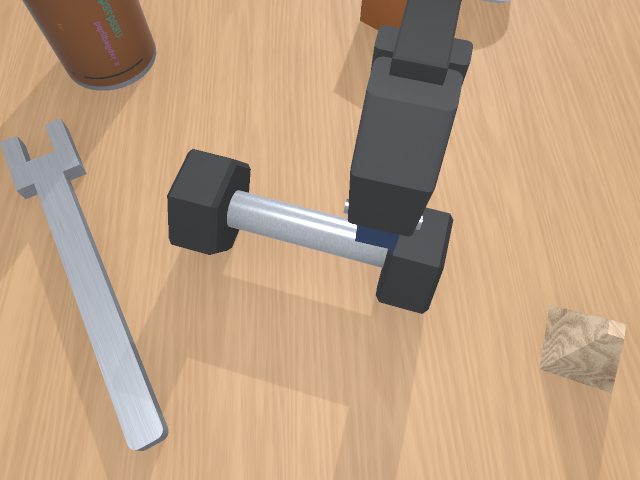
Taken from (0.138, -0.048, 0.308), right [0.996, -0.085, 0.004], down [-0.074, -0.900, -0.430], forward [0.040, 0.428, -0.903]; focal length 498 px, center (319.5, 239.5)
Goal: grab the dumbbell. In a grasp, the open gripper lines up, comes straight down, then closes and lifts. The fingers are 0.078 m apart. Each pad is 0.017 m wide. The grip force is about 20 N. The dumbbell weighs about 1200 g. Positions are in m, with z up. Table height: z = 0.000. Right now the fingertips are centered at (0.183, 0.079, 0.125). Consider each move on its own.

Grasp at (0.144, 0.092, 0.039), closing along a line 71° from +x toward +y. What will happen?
It slips out of the fingers as they lift.

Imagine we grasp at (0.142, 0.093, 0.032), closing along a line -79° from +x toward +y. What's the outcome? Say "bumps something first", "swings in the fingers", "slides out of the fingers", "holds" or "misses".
slides out of the fingers
